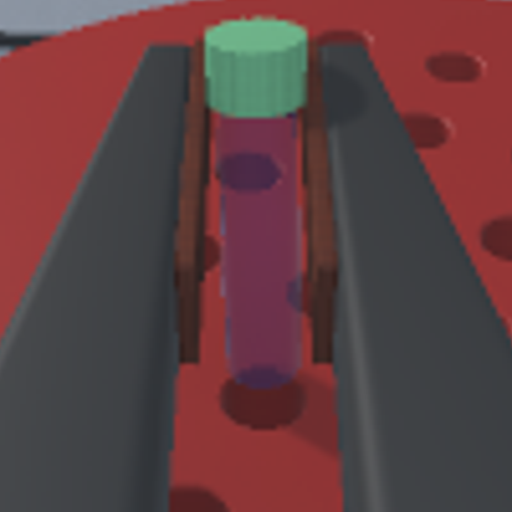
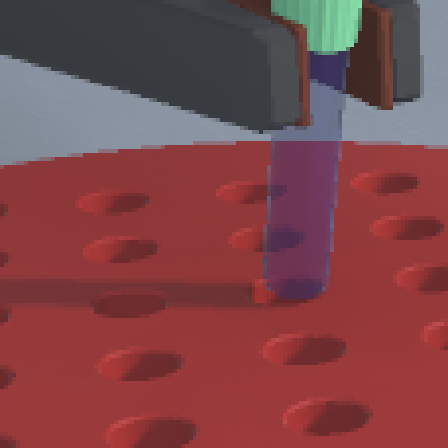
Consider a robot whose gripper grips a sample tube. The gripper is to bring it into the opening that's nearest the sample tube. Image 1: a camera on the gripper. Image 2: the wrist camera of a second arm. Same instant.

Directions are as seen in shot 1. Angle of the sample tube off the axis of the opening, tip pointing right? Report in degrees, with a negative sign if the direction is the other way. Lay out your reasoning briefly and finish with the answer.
Tip at (263, 369)
30 mm back along its center line: (257, 141)
If it were straight, that would be at (264, 168)
The difference has a component of 7.3 px left
At about 9.61 px/mm, that's 7.3 / 9.61 = 0.8 mm
Its upper end leans asin(0.8 / 30) = 2° that way, so its tip points right
So: 2

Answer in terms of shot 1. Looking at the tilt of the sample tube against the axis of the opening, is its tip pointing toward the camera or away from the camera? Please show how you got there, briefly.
If it were straight, the sample tube would be seen about 43° from end-on
It's seen about 54° from end-on
Its upper end leans 54 - 43 = 11° away from the camera, so its tip points toward the camera
So: Toward

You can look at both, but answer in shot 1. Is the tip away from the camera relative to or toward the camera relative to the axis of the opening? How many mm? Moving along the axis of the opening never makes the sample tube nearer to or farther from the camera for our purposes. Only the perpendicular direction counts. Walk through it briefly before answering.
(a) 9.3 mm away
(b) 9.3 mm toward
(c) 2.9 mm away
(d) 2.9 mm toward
Shot 1: tip at (263, 369), opening at (263, 397)
Shot 2: tip at (295, 284), opening at (284, 290)
Let g be the gap along the axis, d the offset away from shot 1's camera, and s the offset to the right in shot 1
s ≈ 0.0 mm
In shot 1 it looks 3.3 mm out along the axis: 0.67 g + 0.74 d = 3.3
In shot 2 it looks 0.7 mm out along the axis: 0.93 g - 0.32 d - 0.18 s = 0.7
Solving: g = 1.7 mm, d = 2.9 mm
So: c

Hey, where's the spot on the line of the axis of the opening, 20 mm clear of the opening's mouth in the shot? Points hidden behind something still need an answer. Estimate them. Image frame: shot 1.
(264, 272)

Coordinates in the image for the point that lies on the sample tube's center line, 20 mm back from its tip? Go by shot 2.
(305, 145)

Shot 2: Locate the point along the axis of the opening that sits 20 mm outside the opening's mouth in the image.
(275, 144)

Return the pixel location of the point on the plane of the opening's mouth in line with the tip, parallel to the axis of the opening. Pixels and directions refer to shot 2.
(296, 296)

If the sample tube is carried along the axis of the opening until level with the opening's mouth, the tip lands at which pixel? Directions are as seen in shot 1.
(263, 379)

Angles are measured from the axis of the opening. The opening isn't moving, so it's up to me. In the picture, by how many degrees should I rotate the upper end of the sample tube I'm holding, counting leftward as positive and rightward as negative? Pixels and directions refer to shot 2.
7°
